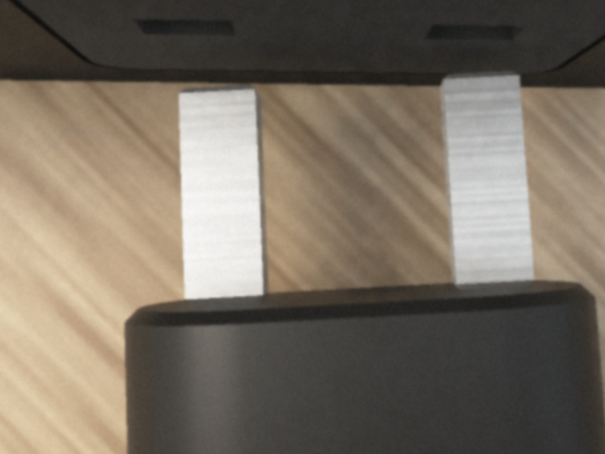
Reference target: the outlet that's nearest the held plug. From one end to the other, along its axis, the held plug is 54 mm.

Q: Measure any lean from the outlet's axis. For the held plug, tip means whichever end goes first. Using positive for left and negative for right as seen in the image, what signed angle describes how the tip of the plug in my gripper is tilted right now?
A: 3°

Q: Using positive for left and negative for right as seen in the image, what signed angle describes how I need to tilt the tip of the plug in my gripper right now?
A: -3°

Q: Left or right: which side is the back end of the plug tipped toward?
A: Right

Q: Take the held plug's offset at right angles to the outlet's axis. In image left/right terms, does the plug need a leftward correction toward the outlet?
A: Yes

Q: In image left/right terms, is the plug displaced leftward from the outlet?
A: No

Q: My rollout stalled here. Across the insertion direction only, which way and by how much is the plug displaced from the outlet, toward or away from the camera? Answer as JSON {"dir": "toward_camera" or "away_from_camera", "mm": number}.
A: {"dir": "away_from_camera", "mm": 8.1}

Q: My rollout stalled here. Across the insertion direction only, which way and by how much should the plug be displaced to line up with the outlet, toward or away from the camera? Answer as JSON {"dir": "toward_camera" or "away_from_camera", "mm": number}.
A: {"dir": "toward_camera", "mm": 8.1}
